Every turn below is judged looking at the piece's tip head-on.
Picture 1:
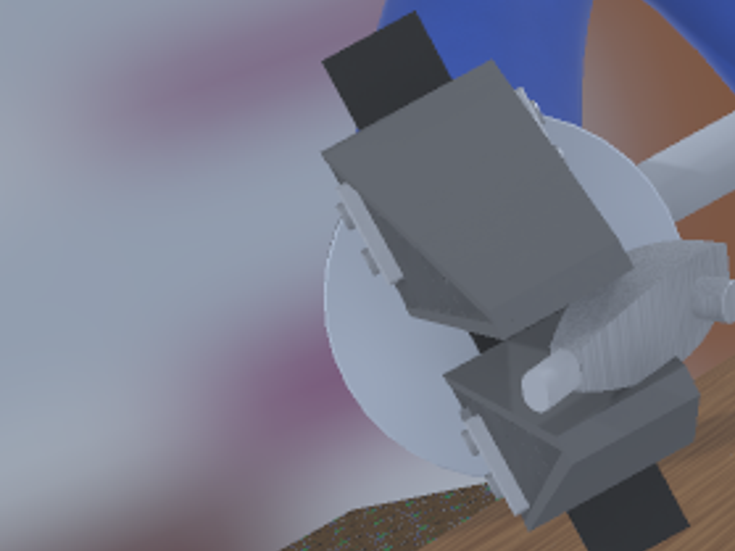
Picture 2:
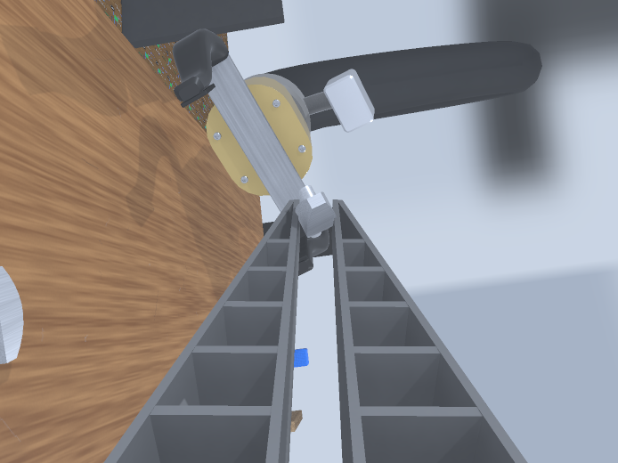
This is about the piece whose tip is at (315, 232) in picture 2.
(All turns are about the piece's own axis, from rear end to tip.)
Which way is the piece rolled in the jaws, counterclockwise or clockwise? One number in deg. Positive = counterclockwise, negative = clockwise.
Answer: -27
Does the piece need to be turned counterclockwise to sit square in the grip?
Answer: yes
